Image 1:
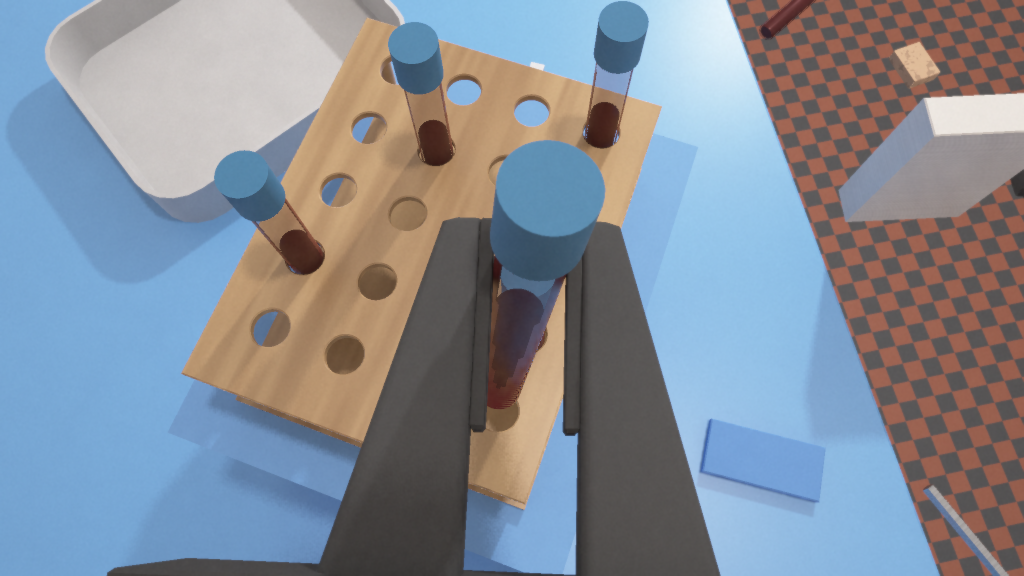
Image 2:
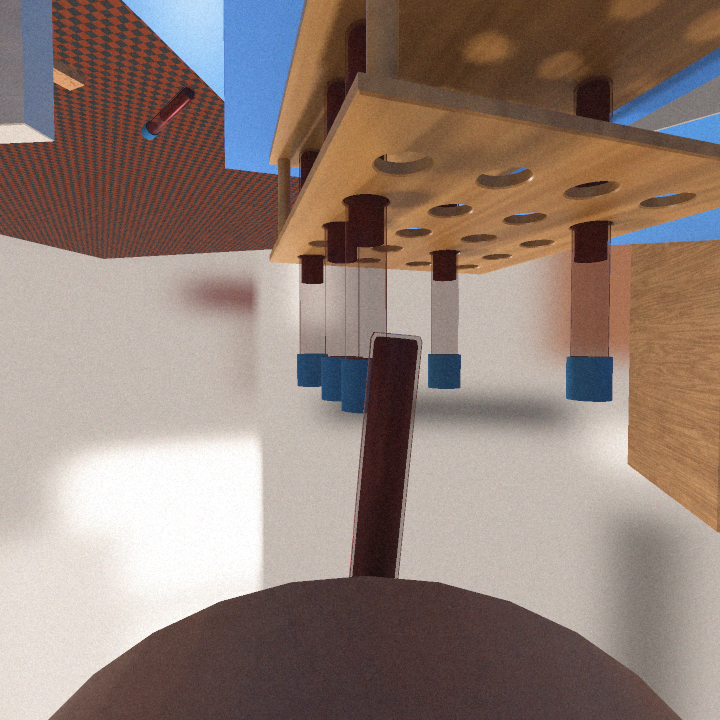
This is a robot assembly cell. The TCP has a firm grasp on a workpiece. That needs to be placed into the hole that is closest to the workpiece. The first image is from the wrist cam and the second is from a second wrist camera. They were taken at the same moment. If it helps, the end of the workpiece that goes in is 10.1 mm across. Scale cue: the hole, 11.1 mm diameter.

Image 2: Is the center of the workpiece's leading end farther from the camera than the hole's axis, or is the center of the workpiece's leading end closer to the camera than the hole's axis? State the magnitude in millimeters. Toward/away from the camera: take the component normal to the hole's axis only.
Closer, 0.3 mm
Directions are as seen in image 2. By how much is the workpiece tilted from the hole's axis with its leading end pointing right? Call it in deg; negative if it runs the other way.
5
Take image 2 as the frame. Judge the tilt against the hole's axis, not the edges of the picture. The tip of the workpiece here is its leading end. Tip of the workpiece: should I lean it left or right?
Left.
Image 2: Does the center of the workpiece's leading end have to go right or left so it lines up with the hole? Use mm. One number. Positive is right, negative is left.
1.0
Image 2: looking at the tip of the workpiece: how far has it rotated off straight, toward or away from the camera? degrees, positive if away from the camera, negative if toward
-3°
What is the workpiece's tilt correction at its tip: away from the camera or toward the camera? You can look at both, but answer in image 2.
The tip needs 3° away from the camera.
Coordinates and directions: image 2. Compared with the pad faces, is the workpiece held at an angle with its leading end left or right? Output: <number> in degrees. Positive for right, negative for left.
5
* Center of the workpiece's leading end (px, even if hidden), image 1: (498, 388)
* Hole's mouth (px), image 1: (498, 410)
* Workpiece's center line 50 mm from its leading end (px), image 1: (518, 312)
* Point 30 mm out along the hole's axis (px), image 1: (494, 389)
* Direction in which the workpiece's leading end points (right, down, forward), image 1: [-0.08, 0.37, 0.92]
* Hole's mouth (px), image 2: (402, 165)
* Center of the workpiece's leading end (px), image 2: (396, 334)
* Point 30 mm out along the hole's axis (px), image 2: (402, 322)
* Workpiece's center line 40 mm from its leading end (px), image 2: (377, 533)
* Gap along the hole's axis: 32.3 mm
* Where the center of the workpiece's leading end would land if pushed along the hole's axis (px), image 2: (397, 164)
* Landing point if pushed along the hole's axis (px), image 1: (502, 411)
